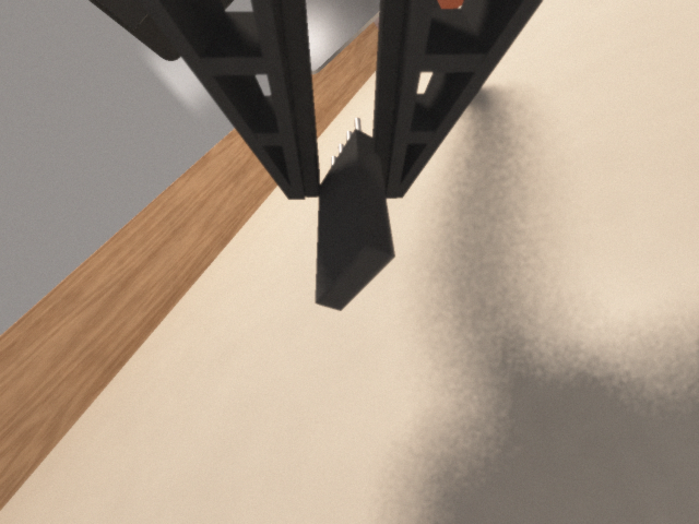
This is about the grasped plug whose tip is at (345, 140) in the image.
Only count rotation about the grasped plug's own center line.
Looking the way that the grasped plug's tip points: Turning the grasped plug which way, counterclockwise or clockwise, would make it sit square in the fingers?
counterclockwise
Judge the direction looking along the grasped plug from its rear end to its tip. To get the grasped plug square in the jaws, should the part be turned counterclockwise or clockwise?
counterclockwise
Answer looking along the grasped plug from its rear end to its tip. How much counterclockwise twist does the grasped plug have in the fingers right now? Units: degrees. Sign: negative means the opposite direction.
-30
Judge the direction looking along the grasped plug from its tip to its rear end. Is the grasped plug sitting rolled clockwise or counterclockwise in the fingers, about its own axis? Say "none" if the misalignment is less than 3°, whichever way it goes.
counterclockwise
